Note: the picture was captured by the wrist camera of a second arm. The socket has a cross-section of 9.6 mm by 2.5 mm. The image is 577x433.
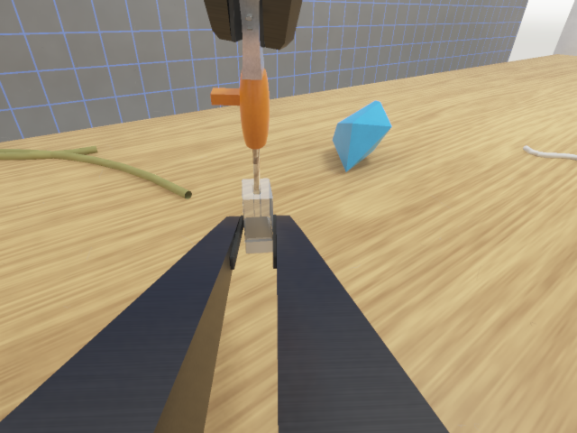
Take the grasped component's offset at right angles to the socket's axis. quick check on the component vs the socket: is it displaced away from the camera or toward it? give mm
toward the camera, 10.4 mm

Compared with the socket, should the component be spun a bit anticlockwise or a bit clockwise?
anticlockwise

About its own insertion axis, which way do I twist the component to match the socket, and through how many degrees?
Counterclockwise, through 7 degrees.

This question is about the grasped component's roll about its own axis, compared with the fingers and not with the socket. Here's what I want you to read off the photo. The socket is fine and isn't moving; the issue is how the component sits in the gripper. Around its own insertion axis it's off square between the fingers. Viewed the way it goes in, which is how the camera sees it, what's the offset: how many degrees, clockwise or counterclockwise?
27 degrees counterclockwise

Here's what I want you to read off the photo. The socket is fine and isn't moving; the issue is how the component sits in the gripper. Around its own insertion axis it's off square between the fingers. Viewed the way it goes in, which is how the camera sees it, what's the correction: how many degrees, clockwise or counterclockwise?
27 degrees clockwise

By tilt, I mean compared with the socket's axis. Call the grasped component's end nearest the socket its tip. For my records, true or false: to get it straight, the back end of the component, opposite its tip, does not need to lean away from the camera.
False

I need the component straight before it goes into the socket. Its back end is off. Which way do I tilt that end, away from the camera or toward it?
Away from the camera.
